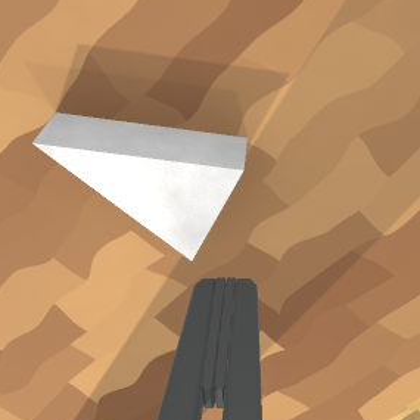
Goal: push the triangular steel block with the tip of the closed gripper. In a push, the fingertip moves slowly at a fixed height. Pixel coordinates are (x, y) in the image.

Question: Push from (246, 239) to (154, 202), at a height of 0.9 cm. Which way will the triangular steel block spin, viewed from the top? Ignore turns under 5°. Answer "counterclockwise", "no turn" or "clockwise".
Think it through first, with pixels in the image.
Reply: In the image, it goes mostly left.
The center of mass is at (163, 176). Projected to the push's height, it's at (165, 170).
The push's line passes below the center of mass.
Pushing left, below the center of mass, turns it clockwise.
Answer: clockwise
